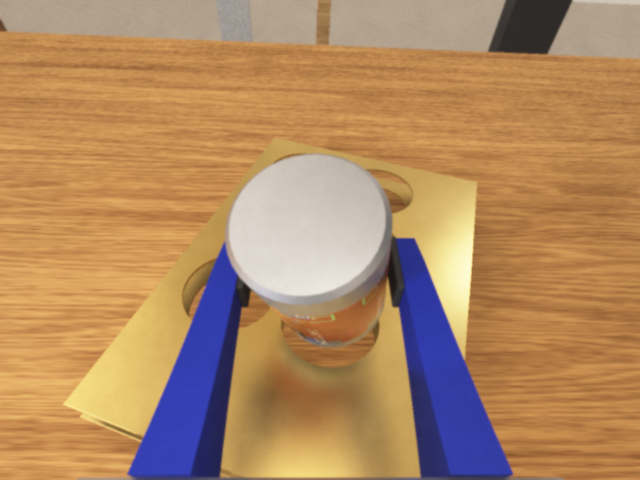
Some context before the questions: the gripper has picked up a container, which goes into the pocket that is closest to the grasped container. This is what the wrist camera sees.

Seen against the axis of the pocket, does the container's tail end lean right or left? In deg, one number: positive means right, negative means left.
-8
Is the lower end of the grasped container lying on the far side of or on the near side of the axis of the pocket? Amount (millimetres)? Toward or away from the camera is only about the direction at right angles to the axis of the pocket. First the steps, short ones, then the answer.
Leading end at (332, 295), pocket at (330, 320)
Gap along the axis ≈ 20.0 mm
Pushed straight in, it lands at (329, 317)
Its miss has a component of 3.0 px to the far side
Scale that way ≈ 1.63 px/mm
Offset = 3.0 / 1.63 = 1.8 mm
Answer: 1.8 mm to the far side
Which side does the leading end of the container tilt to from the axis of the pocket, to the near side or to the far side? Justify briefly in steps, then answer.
Leading end at (332, 295)
50 mm back along its center line: (318, 256)
If it were straight, that would be at (340, 220)
The difference has a component of 31.7 px to the near side
At about 1.91 px/mm, that's 31.7 / 1.91 = 16.6 mm
Its tail end leans asin(16.6 / 50) = 19° that way, so its leading end points to the far side
Answer: far side
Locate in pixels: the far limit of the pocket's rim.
(334, 281)
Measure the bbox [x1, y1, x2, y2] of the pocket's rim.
[280, 281, 379, 367]
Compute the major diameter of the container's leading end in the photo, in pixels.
95
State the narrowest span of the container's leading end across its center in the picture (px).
91
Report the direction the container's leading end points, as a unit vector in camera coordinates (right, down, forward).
[0.13, 0.39, 0.91]
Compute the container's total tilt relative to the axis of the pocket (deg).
21
